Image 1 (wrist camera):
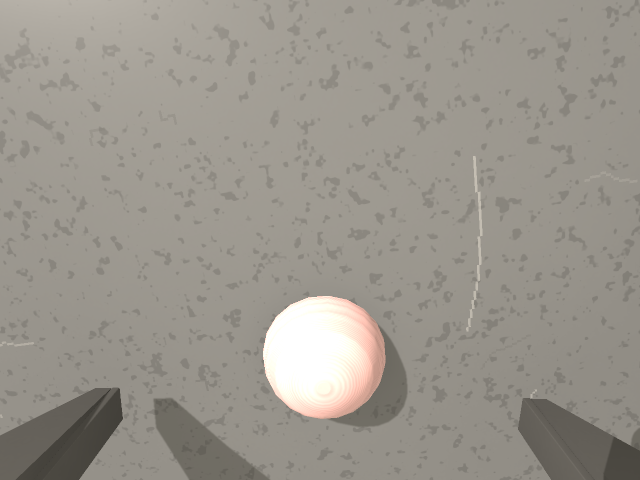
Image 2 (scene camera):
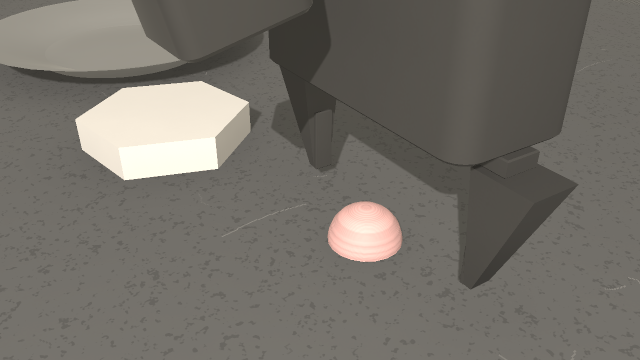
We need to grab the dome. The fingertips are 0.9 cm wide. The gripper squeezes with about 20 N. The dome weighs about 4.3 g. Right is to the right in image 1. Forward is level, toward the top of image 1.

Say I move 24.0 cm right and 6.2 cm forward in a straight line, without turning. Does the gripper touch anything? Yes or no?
Yes
